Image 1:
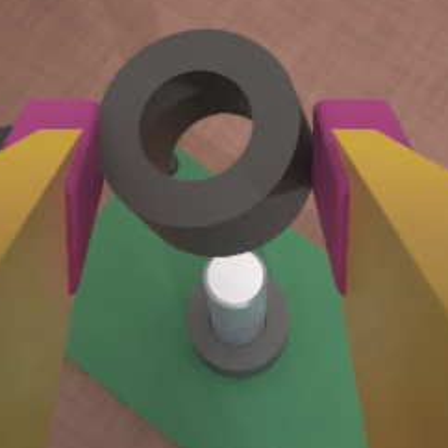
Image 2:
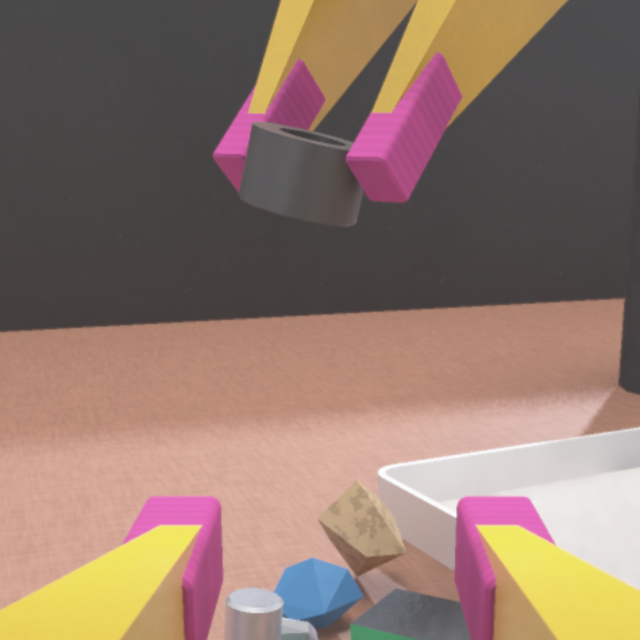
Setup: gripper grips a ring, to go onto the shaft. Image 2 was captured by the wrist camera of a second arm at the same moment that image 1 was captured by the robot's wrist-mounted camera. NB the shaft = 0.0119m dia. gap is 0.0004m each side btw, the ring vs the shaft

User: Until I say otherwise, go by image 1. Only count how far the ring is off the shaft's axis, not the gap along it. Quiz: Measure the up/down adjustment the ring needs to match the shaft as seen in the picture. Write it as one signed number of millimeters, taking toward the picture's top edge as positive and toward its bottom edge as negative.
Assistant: +4 mm
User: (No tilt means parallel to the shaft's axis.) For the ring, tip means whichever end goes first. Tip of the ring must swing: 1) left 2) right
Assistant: 1
